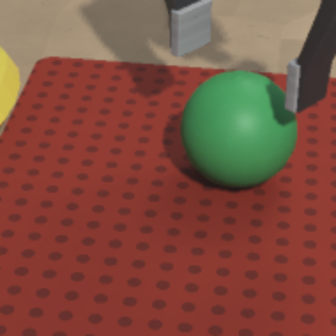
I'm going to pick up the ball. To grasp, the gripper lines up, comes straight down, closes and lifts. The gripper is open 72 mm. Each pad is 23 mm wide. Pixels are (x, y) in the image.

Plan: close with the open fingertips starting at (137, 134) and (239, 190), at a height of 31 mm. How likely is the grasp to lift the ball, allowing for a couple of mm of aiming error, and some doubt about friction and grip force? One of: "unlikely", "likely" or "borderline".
unlikely
